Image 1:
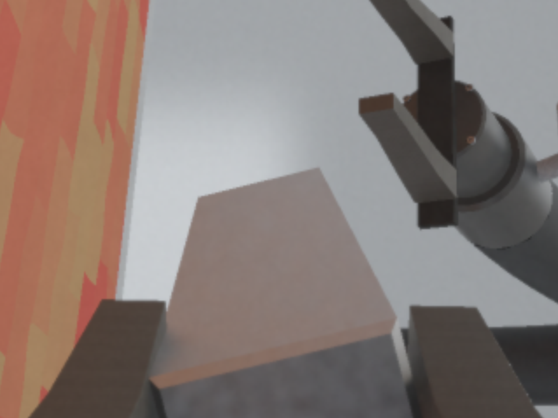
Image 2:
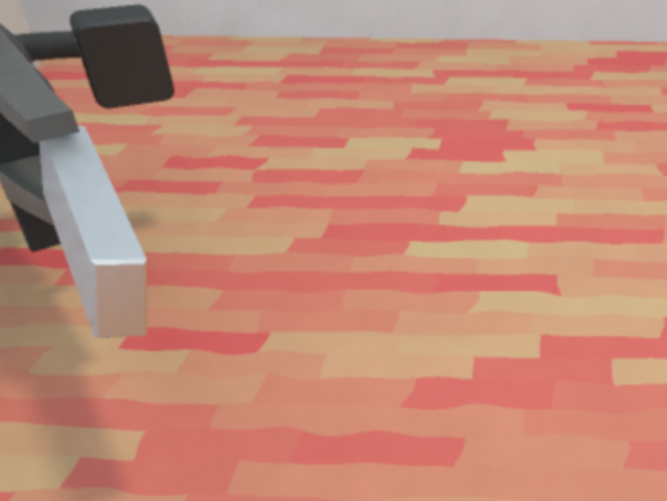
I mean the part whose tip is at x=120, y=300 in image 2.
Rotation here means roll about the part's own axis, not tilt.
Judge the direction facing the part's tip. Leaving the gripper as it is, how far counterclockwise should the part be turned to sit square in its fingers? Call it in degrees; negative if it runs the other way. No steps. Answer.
14
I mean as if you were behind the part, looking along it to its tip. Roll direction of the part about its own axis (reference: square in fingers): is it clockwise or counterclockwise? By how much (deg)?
14° counterclockwise
